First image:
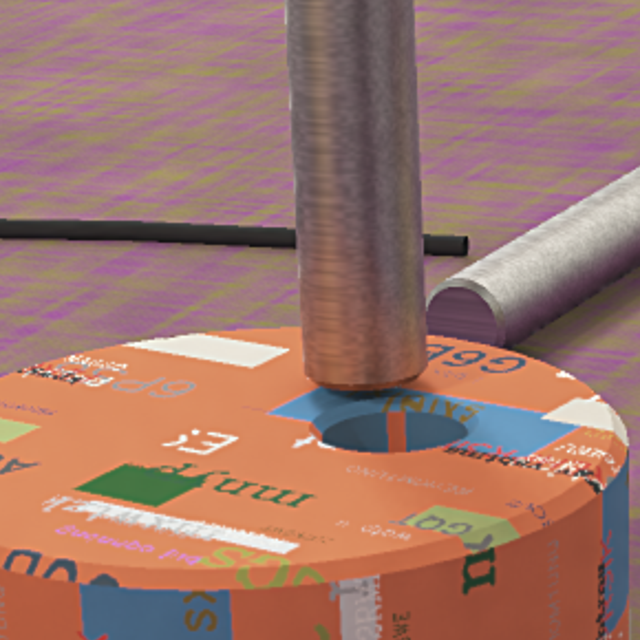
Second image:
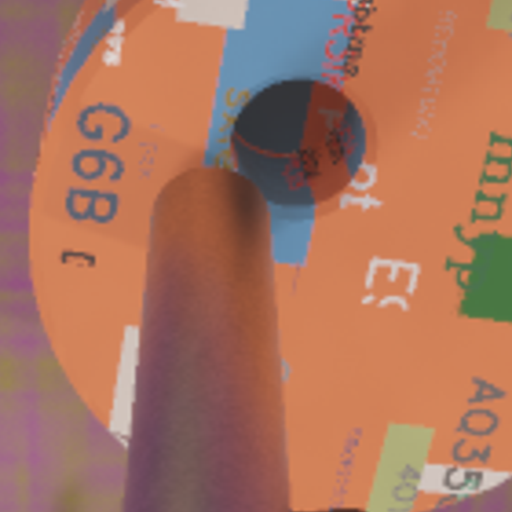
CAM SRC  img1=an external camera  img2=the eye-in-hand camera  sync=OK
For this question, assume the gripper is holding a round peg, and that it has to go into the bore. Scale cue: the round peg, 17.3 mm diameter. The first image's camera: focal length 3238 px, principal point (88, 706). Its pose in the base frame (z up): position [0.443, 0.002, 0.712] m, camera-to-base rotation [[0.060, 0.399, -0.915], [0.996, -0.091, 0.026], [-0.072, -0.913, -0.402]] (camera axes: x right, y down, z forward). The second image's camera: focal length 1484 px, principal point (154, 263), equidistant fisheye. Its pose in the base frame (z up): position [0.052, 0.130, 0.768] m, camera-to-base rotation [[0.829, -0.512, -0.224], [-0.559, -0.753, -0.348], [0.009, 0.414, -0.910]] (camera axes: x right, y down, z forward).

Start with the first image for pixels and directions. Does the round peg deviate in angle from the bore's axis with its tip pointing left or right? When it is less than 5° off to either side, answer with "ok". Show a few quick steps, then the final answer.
Tip at (366, 376)
50 mm back along its center line: (349, 13)
If it were straight, that would be at (351, 17)
The difference has a component of 2.1 px left
At about 7.53 px/mm, that's 2.1 / 7.53 = 0.3 mm
Its back end leans asin(0.3 / 50) = 0° that way
Final answer: ok
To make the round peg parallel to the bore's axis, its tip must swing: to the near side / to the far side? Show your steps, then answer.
If it were straight, the round peg would be seen about 72° from end-on
It's seen about 75° from end-on
Its back end leans 75 - 72 = 3° to the far side, so its tip points to the near side
Final answer: Far side
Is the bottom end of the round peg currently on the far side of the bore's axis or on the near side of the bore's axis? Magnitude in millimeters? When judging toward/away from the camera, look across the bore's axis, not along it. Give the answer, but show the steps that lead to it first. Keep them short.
The first image: tip at (366, 376), bore at (393, 424)
The second image: tip at (210, 218), bore at (299, 147)
Let g be the gap along the axis, d the offset away from the first image's camera, and s the offset to the right in the first image
s ≈ -3.5 mm
In the first image it looks 6.8 mm out along the axis: 0.94 g + 0.33 d = 6.8
In the second image it looks -15.2 mm across the axis (right is positive): -0.99 d - 0.16 s = -15.2
Solving: g = 1.6 mm, d = 15.9 mm
Final answer: Far side, 15.9 mm
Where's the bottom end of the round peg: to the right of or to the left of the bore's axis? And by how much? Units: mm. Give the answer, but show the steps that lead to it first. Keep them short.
Tip at (366, 376), bore at (393, 424)
Gap along the axis ≈ 1.7 mm
Pushed straight in, it lands at (366, 388)
Its miss has a component of 25.9 px left
Scale that way ≈ 7.33 px/mm
Offset = 25.9 / 7.33 = 3.5 mm
Final answer: Left, 3.5 mm
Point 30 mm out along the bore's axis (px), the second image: (323, 229)
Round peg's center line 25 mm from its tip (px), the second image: (209, 298)
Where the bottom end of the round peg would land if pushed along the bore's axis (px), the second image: (210, 213)
